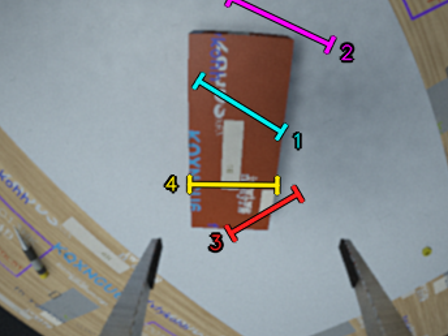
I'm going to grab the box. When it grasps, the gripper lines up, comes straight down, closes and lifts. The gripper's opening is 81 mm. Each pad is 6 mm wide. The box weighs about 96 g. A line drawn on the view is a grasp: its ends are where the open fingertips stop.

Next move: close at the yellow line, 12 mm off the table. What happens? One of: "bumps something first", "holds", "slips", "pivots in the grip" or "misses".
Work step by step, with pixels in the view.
Open fingertips: (189, 184) and (277, 185)
Way in: clear.
The fingers overlap it by 18 mm from their tips.
Width at the pads: 73 mm
Once gripped, the pads press on it head-on.
Weight: about 96 g
Center of mass: (234, 138), 48 mm horizontally from the middle of where it's gripped
The pads can hold that.
Answer: holds
